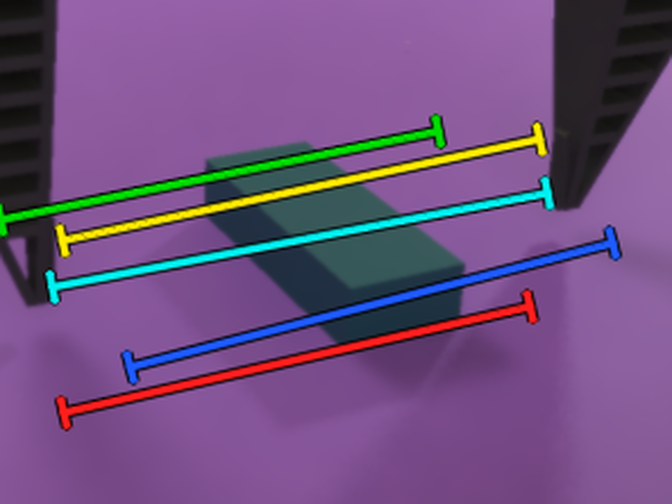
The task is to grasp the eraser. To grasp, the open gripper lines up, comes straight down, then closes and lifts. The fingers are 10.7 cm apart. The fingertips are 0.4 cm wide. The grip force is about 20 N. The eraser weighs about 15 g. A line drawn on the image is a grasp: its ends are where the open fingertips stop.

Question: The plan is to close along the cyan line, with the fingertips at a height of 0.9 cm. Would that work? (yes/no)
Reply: yes
